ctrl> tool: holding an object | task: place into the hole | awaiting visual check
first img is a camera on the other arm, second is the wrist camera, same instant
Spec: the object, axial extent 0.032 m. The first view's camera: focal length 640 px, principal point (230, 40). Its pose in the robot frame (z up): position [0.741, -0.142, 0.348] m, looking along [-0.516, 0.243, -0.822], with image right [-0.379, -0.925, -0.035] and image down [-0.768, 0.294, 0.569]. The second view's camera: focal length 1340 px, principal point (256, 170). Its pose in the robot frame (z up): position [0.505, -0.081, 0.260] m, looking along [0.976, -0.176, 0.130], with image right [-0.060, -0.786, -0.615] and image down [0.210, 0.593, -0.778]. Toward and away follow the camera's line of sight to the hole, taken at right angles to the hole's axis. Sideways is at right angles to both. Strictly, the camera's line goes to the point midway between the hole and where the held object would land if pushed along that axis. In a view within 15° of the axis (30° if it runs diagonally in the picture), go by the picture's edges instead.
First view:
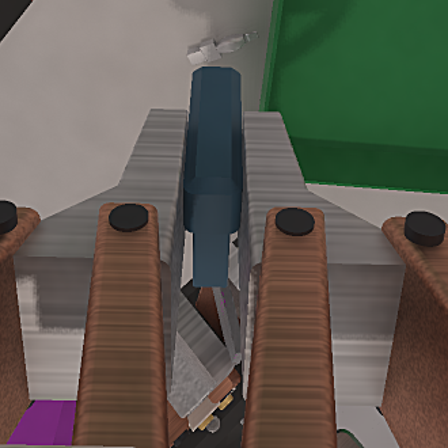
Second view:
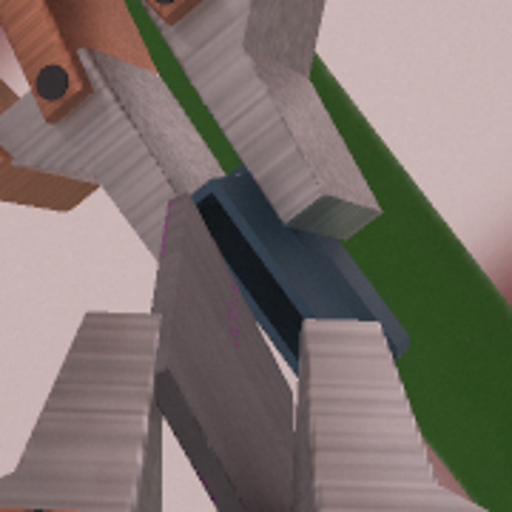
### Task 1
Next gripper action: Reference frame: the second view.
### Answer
Swing the object's back end 25 degrees toward the top of the picture and 5 degrees away from the viewer, pivoting on its leading end. Twist it 16 degrees anticlockwise, as seen from its back end. Move the object 0.8 mm toward the bottom of the picture and 3.1 mm away from the viewer. Then guide it straight in.
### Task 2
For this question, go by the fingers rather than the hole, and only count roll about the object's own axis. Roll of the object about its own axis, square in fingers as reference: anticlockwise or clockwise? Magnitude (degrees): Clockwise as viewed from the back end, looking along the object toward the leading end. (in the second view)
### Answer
27 degrees anticlockwise
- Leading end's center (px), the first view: (225, 289)
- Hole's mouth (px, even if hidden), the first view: (212, 221)
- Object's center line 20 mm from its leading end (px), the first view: (223, 305)
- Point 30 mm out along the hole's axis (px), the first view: (209, 315)
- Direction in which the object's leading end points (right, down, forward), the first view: [0.03, -0.51, -0.86]
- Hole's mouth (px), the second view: (266, 291)
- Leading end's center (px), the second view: (232, 298)
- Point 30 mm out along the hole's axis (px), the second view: (176, 335)
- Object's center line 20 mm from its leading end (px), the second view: (228, 411)
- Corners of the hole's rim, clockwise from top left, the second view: (188, 209), (211, 191), (345, 375), (321, 393)
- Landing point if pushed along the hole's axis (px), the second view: (286, 273)
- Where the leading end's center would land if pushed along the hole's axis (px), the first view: (229, 223)
